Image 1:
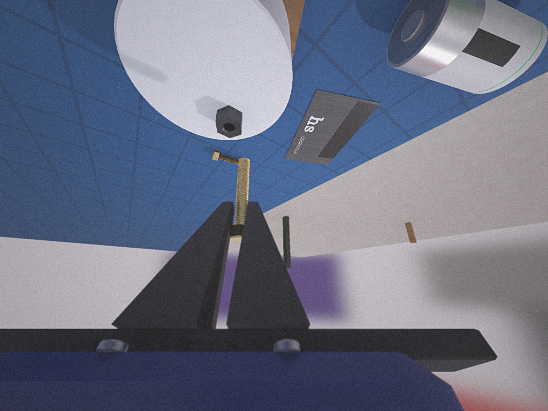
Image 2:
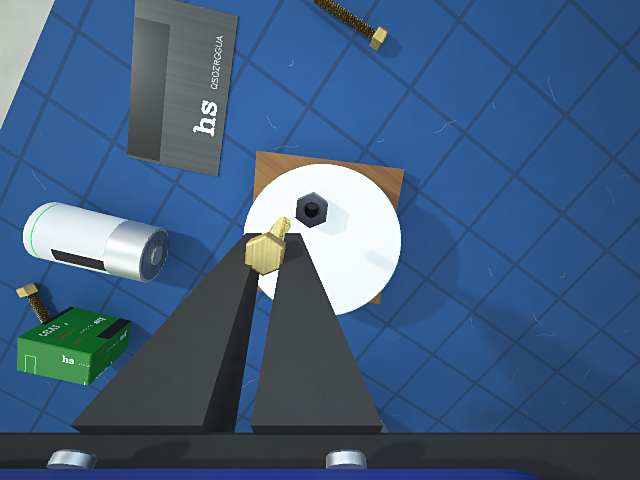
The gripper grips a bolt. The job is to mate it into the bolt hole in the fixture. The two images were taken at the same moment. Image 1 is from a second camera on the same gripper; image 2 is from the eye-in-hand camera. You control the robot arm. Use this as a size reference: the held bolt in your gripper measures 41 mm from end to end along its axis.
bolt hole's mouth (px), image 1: [228, 128]
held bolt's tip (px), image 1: [244, 160]
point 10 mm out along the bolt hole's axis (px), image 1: [227, 142]
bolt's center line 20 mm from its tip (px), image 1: [242, 195]
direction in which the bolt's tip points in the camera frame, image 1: [0.00, -0.93, 0.37]
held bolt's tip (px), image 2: [283, 224]
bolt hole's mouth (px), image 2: [311, 211]
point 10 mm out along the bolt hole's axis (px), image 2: [310, 214]
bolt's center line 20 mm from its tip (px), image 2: [276, 236]
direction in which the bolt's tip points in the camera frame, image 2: [0.00, -0.25, 0.97]
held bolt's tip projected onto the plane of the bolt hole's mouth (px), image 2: [289, 214]
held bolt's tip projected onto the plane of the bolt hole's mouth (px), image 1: [246, 126]
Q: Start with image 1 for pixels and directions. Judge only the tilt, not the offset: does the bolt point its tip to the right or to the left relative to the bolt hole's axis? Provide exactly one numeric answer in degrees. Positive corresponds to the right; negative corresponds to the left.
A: 0
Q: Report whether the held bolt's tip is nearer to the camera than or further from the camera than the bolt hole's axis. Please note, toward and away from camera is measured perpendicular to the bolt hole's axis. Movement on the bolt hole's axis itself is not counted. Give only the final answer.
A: nearer
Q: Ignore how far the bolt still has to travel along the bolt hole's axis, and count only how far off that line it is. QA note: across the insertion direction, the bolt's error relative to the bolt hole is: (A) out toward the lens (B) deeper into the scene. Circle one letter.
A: A
